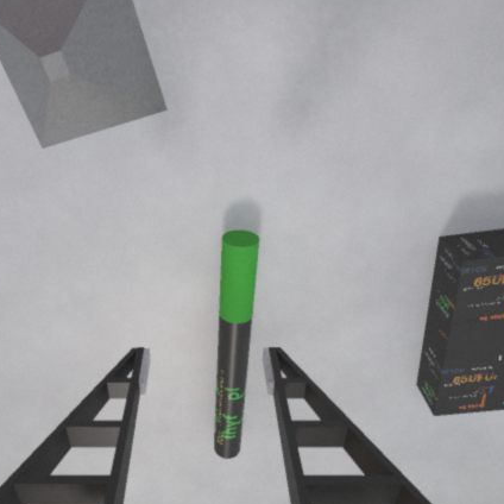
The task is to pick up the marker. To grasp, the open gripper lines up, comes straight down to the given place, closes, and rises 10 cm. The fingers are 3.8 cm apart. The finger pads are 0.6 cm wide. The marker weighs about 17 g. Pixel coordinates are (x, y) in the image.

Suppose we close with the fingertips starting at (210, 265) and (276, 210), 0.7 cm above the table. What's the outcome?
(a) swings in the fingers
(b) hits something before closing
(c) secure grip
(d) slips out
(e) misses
d
